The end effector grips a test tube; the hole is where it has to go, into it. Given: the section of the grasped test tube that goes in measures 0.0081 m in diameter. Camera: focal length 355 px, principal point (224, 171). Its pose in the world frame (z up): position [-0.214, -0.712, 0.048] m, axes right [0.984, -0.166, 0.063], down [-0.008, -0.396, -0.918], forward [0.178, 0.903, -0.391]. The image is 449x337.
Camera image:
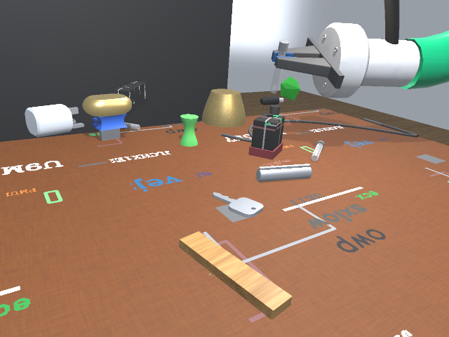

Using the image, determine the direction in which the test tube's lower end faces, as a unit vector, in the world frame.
[0.01, 0.31, -0.95]
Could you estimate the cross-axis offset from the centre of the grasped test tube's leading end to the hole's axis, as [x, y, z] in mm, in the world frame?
[0.1, -1.9, 0.0]
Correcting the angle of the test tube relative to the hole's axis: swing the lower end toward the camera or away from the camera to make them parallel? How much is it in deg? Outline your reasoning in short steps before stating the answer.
If it were straight, the test tube would be seen about 80° from end-on
It's seen about 63° from end-on
Its tail end leans 80 - 63 = 17° toward the camera, so its lower end points away from the camera
Answer: Toward, 17°
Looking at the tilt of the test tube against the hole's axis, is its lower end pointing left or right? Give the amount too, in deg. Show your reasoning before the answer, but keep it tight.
Lower end at (273, 92)
50 mm back along its center line: (282, 50)
If it were straight, that would be at (278, 46)
The difference has a component of 4.2 px right
At about 0.92 px/mm, that's 4.2 / 0.92 = 4.6 mm
Its tail end leans asin(4.6 / 50) = 5° that way, so its lower end points left
Answer: Left, 5°
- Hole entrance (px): (271, 116)
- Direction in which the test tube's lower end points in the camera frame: [-0.11, 0.75, 0.65]
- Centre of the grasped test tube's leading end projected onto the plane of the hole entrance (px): (270, 115)
